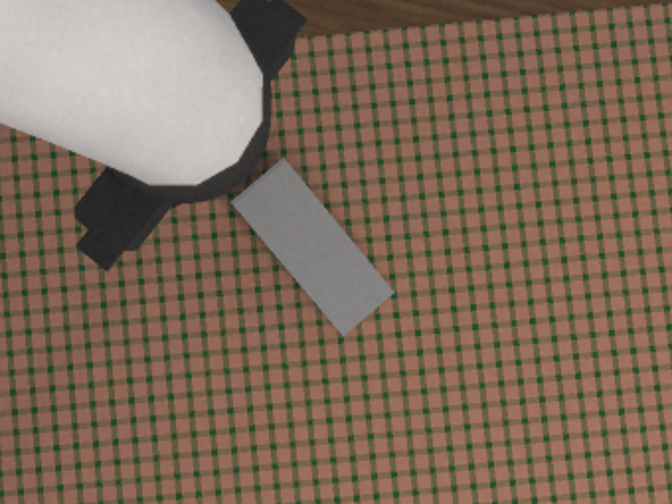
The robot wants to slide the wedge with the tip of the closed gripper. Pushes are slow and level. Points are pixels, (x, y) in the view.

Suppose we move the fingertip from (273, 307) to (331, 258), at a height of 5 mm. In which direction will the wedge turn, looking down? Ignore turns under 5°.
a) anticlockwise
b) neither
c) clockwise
a
